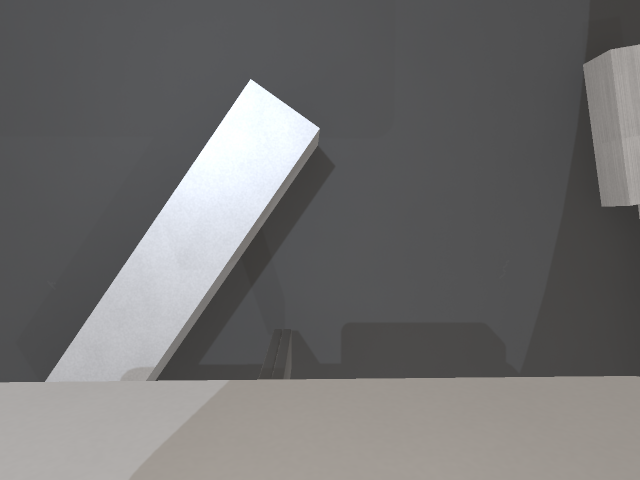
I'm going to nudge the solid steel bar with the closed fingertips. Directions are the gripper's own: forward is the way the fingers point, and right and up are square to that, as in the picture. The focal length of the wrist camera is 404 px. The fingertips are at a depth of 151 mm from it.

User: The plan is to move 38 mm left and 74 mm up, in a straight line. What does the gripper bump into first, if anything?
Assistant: The solid steel bar
